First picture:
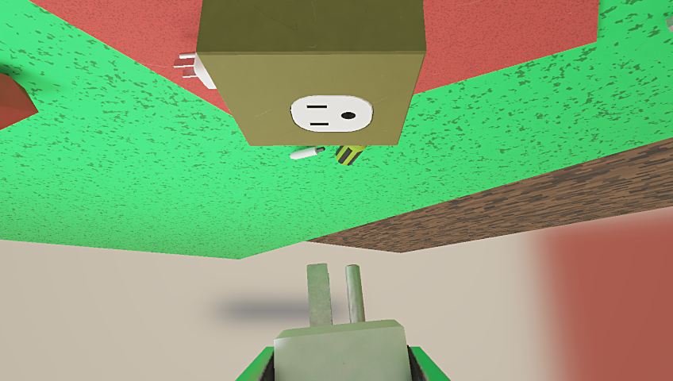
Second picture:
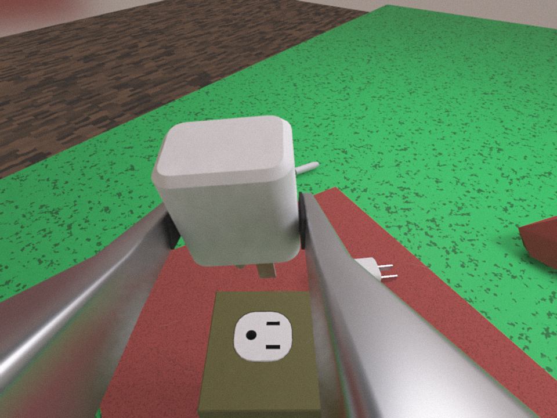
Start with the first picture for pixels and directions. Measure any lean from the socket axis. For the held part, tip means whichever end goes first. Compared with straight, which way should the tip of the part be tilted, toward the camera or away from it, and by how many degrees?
Toward the camera, 7°

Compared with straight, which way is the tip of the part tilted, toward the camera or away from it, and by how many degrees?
Away from the camera, 7°

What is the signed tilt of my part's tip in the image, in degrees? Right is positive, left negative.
-5°

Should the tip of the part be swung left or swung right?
It should be swung right.

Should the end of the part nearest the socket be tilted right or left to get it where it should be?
right

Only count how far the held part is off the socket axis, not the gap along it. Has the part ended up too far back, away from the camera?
Yes

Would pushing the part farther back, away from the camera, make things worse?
Yes

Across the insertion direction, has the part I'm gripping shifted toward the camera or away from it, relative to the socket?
It has shifted away from the camera.

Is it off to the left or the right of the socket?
right

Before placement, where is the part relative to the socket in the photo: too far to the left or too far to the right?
It's too far to the right.

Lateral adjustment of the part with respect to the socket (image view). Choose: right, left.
Left
